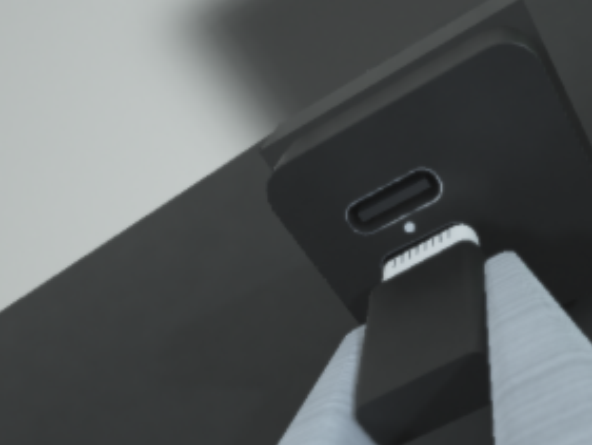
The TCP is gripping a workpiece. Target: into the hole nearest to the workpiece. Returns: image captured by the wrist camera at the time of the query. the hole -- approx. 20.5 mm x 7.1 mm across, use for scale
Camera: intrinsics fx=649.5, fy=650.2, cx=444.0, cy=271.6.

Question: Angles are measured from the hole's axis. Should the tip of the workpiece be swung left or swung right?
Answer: It should be swung right.
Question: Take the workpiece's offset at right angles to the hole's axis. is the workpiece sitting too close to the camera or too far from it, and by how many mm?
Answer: too close to the camera, 3.3 mm
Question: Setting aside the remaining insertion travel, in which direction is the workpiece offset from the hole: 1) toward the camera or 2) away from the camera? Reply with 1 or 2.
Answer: 1
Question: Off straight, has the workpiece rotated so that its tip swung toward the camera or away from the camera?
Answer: Away from the camera
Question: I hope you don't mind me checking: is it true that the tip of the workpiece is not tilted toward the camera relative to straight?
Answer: Yes
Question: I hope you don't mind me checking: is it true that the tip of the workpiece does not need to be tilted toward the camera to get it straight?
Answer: No
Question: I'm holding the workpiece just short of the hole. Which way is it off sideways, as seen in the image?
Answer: Right.
